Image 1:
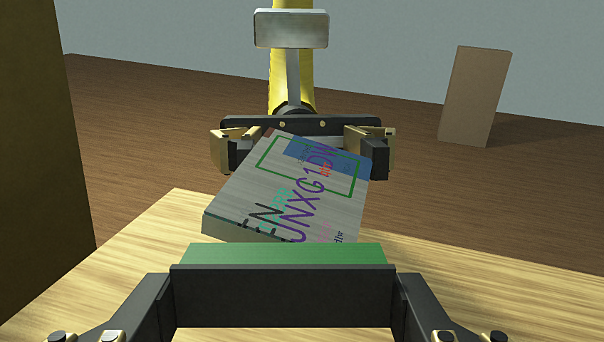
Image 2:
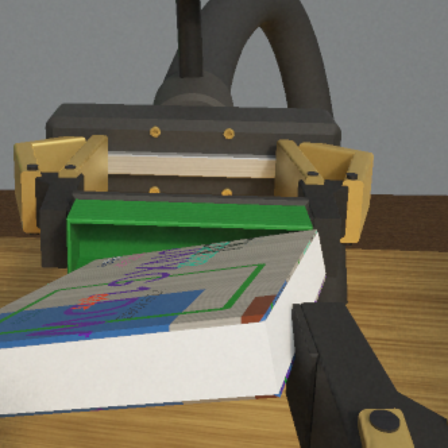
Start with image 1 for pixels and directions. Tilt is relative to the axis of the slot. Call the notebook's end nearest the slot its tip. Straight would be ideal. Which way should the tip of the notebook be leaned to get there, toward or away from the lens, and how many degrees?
Toward the lens, 15°
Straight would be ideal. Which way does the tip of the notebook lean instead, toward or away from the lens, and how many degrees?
Away from the lens, 15°
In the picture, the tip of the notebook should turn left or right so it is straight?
right
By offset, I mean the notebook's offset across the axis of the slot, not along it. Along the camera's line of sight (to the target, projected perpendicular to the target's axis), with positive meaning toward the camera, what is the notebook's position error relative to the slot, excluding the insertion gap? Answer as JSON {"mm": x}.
{"mm": 1}
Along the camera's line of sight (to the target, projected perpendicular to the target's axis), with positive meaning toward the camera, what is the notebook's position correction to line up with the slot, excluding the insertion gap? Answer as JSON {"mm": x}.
{"mm": -1}
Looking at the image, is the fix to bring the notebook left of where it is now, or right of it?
The fix is to bring it right.
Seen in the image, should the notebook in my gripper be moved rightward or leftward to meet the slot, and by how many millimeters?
Rightward, 6 mm
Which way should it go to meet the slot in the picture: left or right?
Right
